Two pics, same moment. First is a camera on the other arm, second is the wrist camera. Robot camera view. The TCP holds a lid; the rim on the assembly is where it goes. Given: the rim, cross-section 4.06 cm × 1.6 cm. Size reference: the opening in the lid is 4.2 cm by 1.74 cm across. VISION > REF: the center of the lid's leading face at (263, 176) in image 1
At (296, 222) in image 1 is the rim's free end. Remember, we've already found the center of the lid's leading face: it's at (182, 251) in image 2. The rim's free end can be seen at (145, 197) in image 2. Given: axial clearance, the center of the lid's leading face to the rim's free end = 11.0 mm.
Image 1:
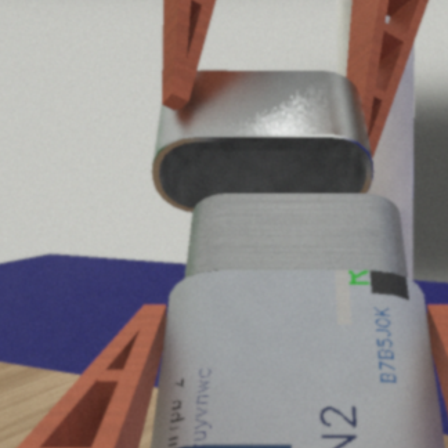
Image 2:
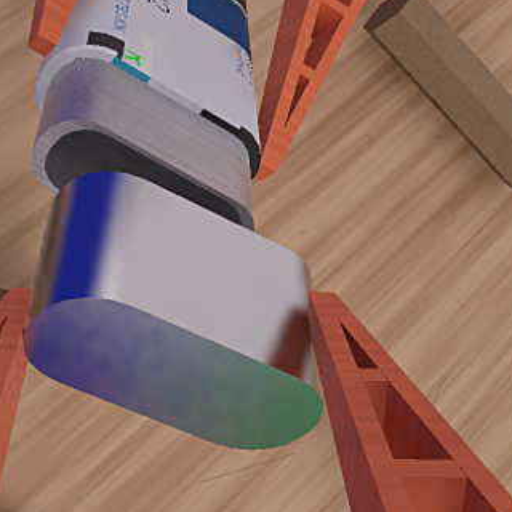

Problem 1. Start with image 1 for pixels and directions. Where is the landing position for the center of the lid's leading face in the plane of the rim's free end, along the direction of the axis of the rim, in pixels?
(262, 216)
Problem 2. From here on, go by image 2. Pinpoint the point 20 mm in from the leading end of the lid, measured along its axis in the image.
(177, 355)
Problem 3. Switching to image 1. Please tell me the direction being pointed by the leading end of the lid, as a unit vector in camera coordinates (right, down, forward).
[0.04, 0.65, -0.76]
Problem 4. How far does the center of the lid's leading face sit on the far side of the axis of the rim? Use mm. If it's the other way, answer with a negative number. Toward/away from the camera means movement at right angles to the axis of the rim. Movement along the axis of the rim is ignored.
-2
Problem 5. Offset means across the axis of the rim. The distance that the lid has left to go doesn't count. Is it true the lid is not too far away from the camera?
Yes
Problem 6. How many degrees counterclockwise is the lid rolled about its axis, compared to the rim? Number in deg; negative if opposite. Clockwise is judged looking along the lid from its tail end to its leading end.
2
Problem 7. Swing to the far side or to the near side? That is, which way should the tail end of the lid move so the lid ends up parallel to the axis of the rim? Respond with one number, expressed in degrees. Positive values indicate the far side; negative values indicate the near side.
-6
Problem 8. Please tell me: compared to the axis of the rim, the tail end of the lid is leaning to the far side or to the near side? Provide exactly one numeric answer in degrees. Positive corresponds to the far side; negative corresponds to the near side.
6
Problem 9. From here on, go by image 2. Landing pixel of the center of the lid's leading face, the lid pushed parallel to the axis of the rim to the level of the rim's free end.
(183, 208)
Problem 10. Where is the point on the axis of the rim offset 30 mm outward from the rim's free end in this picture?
(135, 328)
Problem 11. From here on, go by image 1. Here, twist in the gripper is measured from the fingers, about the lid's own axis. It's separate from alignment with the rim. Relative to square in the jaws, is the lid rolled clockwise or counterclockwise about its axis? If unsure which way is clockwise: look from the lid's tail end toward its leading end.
clockwise
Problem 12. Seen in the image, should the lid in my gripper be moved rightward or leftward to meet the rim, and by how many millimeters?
Rightward, 7 mm
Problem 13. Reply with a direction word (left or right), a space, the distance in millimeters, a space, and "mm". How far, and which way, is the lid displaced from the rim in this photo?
left 7 mm
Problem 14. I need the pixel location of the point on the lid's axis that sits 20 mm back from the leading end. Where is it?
(262, 120)
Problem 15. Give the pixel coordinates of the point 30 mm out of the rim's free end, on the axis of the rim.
(295, 121)
